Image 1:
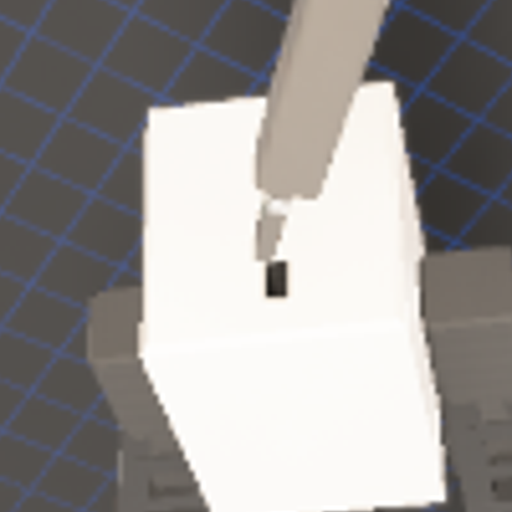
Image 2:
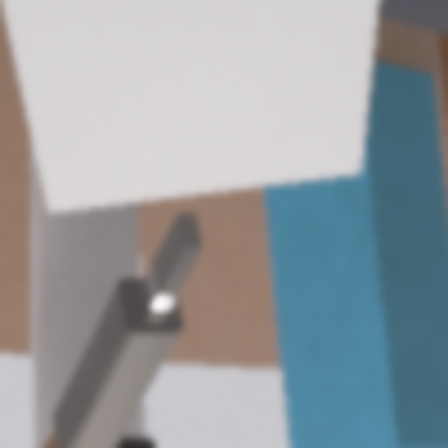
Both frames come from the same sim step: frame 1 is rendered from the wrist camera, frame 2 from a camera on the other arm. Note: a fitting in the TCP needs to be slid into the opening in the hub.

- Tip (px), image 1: (263, 245)
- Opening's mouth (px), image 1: (277, 280)
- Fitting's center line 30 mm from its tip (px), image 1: (333, 24)
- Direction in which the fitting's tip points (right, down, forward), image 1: [-0.20, 0.50, 0.84]
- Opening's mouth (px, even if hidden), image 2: (187, 131)
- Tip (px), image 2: (190, 230)
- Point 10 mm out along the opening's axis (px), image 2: (192, 197)
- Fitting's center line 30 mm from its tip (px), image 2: (100, 400)
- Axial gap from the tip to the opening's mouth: 10 mm
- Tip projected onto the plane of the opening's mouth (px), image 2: (185, 165)
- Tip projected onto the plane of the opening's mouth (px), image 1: (283, 308)

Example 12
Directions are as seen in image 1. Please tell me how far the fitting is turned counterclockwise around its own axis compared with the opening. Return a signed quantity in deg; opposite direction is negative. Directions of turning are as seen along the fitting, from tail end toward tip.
-4

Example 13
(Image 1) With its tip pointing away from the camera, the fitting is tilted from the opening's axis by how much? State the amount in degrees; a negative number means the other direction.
+8

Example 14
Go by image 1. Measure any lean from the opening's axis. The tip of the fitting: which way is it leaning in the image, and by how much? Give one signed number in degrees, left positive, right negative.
18°

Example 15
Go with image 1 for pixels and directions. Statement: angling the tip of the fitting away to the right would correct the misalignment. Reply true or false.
true

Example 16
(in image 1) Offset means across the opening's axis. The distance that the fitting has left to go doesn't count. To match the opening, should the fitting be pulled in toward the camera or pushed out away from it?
Pushed out

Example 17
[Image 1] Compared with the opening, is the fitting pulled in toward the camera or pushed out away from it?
Pulled in

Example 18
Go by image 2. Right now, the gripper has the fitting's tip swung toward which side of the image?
Right

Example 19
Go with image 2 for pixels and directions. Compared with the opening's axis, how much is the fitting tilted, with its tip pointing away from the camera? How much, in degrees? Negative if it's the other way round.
+4

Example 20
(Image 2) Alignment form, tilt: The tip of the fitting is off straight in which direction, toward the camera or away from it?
The tip is off straight by 4° away from the camera.
